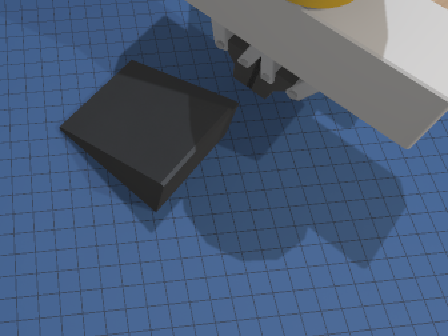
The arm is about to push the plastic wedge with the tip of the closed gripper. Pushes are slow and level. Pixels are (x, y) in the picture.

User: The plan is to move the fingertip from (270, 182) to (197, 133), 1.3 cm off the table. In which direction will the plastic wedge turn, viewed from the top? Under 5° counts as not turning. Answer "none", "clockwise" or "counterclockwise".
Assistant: counterclockwise
